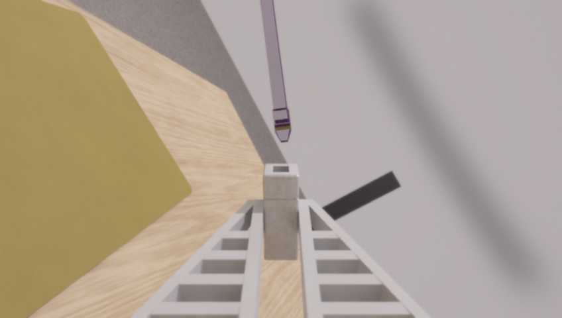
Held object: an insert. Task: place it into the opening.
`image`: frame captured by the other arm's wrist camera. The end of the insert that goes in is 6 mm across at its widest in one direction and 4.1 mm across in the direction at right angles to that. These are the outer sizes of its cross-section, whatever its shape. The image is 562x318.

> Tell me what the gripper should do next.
Swing the insert's tail end 7° to the right, pivoting on its leading end. Shift the insert 1 mm to the left and 1 mm further from the camera. Then slide it straight in.
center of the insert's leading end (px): (284, 141)
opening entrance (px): (281, 169)
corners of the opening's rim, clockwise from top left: (273, 165), (288, 165), (289, 172), (272, 172)
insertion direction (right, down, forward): [0.00, 0.97, 0.25]
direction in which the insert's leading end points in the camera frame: [0.13, 0.97, 0.23]
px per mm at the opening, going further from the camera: 1.0
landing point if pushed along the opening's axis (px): (284, 170)
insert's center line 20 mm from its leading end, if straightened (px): (284, 60)
